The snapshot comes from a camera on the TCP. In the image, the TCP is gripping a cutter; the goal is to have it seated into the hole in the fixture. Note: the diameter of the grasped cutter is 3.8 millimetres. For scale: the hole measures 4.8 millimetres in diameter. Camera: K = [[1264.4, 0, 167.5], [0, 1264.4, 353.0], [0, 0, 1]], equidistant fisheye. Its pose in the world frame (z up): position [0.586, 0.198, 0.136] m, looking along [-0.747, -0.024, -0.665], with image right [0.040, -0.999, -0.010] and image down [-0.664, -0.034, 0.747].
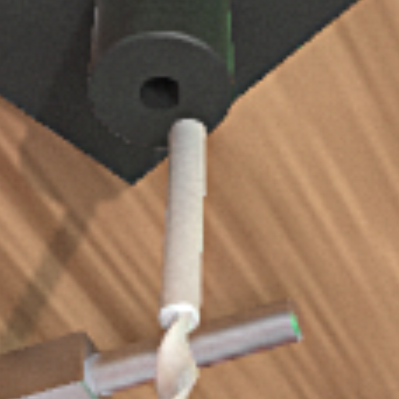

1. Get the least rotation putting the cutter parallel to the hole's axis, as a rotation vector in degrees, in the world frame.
[2, -2, 0]
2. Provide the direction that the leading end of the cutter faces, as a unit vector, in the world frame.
[-0.03, -0.03, -1.00]
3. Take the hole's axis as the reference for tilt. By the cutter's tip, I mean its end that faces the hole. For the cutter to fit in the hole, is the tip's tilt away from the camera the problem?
Yes
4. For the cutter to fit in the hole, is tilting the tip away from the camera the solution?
No
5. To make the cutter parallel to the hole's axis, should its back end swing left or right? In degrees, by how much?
right, 2°
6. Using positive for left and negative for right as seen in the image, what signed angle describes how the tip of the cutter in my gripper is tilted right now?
-2°
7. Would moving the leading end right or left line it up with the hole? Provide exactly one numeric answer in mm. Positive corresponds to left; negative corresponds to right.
3.1
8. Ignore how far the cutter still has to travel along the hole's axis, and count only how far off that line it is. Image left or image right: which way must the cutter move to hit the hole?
Image left
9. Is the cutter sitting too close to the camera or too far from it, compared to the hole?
Too far
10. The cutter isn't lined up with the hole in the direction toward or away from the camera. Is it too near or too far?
Too far
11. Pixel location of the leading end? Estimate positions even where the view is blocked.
(188, 130)
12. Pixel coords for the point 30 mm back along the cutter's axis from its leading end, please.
(178, 326)
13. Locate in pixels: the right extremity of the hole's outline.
(182, 93)
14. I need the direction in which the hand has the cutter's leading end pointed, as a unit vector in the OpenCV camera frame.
[0.04, -0.72, 0.69]
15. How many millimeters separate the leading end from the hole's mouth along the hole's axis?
5.1 mm
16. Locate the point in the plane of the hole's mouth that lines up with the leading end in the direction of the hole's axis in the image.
(188, 102)
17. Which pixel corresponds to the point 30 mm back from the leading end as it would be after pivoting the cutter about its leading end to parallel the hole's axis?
(188, 334)
